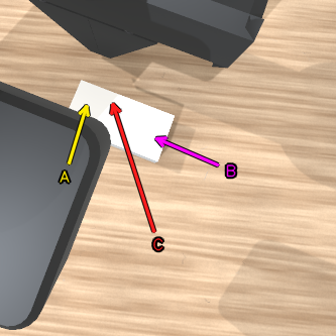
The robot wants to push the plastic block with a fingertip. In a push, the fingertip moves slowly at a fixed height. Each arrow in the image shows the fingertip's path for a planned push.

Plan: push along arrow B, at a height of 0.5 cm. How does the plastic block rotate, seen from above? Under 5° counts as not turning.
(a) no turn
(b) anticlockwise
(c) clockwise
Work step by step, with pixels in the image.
The push goes from (217, 164) to (156, 138).
In the image, it goes mostly left.
The center of mass is at (118, 121).
The push's line passes through the center of mass.
Pushing left, through the center of mass, slides it with almost no turn.
Answer: a
